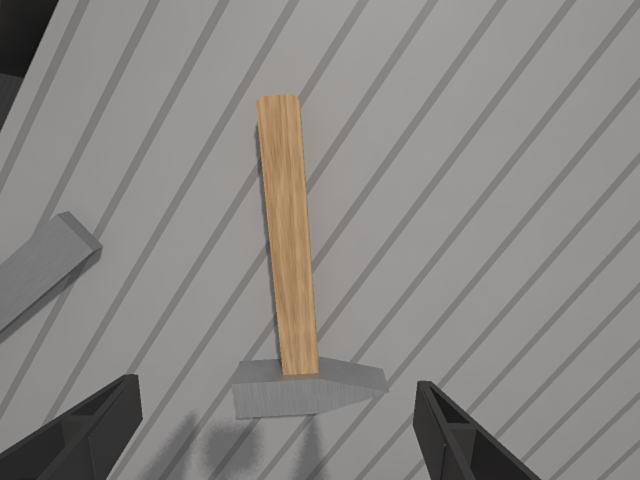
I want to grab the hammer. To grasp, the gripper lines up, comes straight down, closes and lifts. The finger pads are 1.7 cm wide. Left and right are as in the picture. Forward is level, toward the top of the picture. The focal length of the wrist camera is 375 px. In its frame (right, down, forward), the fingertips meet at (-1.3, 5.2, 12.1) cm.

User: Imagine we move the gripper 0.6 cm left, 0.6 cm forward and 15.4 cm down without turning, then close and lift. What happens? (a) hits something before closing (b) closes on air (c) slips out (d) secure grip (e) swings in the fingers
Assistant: e

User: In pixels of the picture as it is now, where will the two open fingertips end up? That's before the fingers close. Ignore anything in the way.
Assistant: (229, 246) and (352, 249)

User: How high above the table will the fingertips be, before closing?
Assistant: 1.4 cm

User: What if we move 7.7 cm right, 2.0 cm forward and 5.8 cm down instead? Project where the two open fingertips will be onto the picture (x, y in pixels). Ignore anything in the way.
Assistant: (360, 274) and (551, 279)

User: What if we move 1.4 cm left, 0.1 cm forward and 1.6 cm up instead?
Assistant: (61, 433) and (378, 439)
